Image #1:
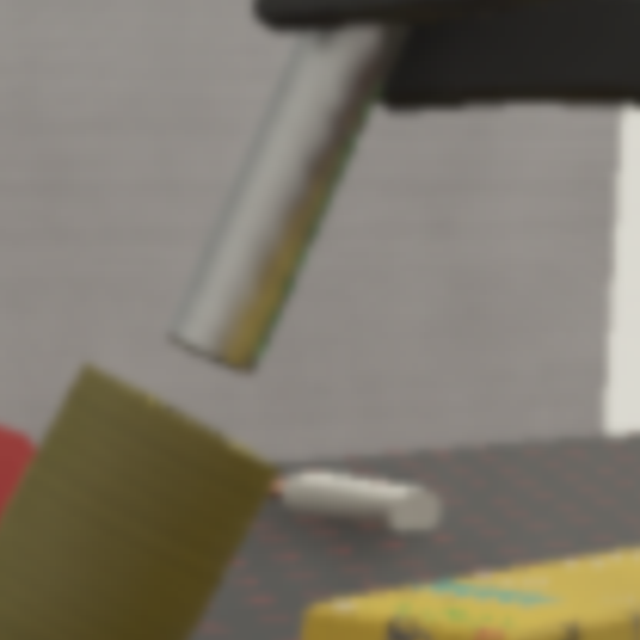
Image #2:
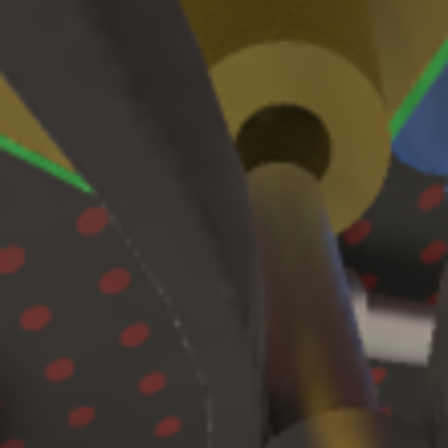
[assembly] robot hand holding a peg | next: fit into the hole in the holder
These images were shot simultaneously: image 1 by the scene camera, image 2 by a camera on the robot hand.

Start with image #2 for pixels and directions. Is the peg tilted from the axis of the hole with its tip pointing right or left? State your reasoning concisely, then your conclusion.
Tip at (275, 205)
30 mm back along its center line: (323, 410)
If it were straight, that would be at (289, 410)
The difference has a component of 33.7 px right
At about 12.08 px/mm, that's 33.7 / 12.08 = 2.8 mm
Its rear end leans asin(2.8 / 30) = 5° that way, so its tip points left
So: left

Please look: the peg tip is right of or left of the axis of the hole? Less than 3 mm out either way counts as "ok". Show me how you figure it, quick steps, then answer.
Tip at (275, 205), hole at (282, 151)
Gap along the axis ≈ 5.9 mm
Pushed straight in, it lands at (272, 170)
Its miss has a component of 11.4 px left
Scale that way ≈ 10.34 px/mm
Offset = 11.4 / 10.34 = 1.1 mm
So: ok

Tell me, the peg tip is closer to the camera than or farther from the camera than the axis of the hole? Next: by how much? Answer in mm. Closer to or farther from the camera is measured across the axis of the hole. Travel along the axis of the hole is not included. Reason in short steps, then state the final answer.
Image #2: tip at (275, 205), hole at (282, 151)
Image #1: tip at (209, 356), hole at (183, 415)
Let g be the gap along the axis, d the offset away from image #2's camera, and s the offset to the right in image #2
s ≈ -1.1 mm
In image #2 it looks 4.5 mm out along the axis: 0.5 g + 0.87 d + 0.01 s = 4.5
In image #1 it looks 6.0 mm out along the axis: 1.0 g + 0.03 d - 0.03 s = 6.0
Solving: g = 5.9 mm, d = 1.8 mm
So: farther, 1.8 mm
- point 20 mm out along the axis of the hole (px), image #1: (285, 224)
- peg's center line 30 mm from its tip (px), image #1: (340, 60)
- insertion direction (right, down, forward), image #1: [-0.47, 0.88, -0.01]
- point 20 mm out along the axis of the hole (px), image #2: (292, 275)
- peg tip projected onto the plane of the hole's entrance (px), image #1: (178, 412)
